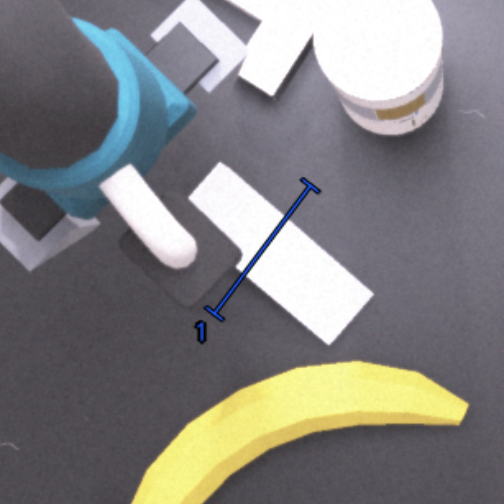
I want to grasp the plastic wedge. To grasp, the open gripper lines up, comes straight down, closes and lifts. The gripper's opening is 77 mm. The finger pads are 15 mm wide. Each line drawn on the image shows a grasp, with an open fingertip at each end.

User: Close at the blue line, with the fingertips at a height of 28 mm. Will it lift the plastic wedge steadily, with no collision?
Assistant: No.
